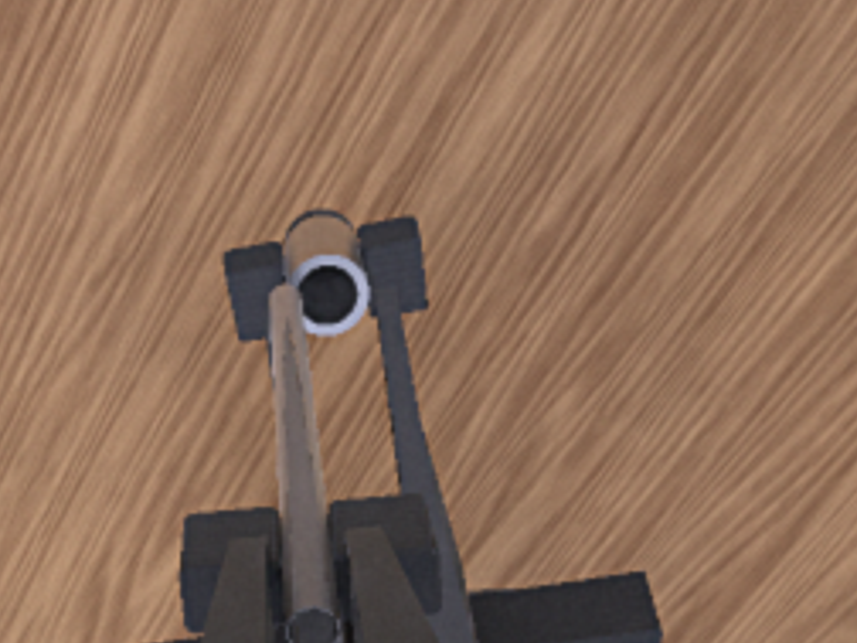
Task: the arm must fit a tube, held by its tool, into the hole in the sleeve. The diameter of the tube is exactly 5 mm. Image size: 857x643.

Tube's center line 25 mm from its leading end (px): (289, 343)
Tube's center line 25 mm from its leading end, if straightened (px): (287, 342)
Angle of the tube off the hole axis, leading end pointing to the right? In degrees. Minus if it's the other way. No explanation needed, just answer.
-1
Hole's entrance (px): (327, 295)
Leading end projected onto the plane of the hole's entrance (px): (285, 294)
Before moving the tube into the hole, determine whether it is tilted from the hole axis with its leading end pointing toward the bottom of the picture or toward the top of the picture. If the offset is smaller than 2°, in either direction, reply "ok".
ok
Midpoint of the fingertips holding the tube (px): (305, 533)
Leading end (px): (285, 300)
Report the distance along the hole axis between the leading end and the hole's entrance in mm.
Hard to tell when looking along the axis: roughly 0 to 9 mm. A look from the side would settle it.
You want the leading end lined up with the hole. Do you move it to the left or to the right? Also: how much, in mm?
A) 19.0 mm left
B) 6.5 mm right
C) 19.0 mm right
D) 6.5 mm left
B
